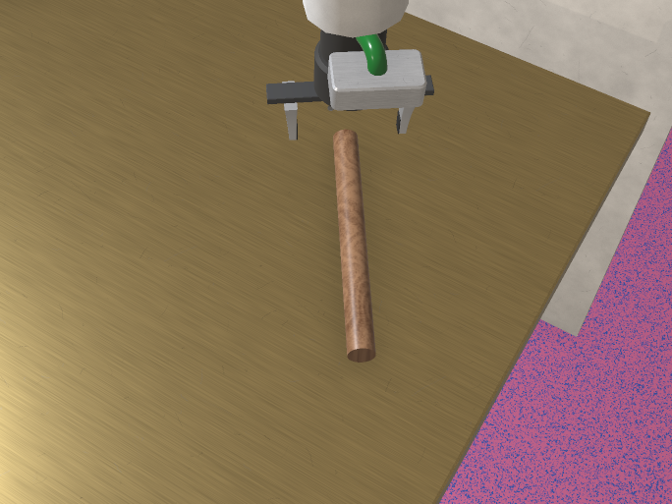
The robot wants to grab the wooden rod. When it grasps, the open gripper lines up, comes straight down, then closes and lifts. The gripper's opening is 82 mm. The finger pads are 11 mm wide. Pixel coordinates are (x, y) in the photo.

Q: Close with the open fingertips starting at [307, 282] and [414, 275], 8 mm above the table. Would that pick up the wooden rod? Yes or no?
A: Yes
